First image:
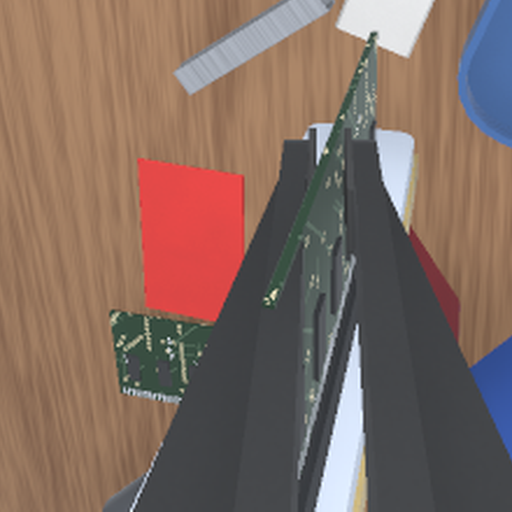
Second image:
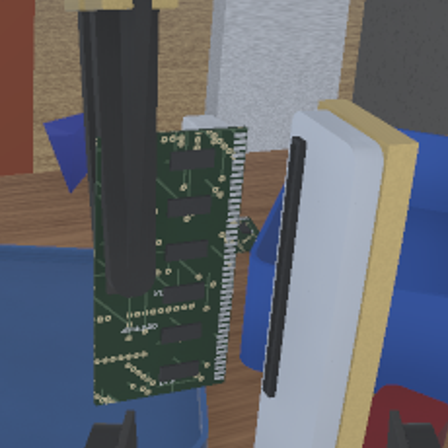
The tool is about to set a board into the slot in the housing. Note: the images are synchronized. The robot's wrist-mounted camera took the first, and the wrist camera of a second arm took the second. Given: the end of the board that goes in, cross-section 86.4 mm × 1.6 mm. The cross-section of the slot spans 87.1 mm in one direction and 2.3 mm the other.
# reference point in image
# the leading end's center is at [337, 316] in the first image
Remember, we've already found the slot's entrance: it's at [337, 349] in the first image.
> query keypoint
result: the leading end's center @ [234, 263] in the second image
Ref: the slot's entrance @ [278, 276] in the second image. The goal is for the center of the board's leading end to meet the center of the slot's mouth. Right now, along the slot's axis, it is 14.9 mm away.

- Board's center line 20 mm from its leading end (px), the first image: [337, 231]
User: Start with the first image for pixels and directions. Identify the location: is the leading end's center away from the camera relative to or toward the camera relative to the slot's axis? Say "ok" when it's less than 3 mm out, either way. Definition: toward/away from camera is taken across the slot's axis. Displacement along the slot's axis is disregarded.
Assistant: Toward
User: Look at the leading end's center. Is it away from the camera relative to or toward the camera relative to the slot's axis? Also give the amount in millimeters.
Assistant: Toward, 6.2 mm
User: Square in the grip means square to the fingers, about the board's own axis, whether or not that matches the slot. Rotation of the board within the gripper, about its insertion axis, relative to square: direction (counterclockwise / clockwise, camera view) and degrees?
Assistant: clockwise, 12°
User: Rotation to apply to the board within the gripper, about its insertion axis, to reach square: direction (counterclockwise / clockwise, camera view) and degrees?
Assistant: counterclockwise, 12°
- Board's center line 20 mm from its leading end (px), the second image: [171, 272]
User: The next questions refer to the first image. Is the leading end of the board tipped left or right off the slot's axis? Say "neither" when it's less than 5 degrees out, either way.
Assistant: neither
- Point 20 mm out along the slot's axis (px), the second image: [218, 285]
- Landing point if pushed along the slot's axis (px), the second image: [279, 257]
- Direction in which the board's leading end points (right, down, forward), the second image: [0.90, -0.09, 0.42]
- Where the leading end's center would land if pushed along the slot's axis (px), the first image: [336, 374]
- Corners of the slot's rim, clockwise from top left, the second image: [291, 147], [295, 149], [267, 389], [263, 385]
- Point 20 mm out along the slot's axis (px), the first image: [337, 272]
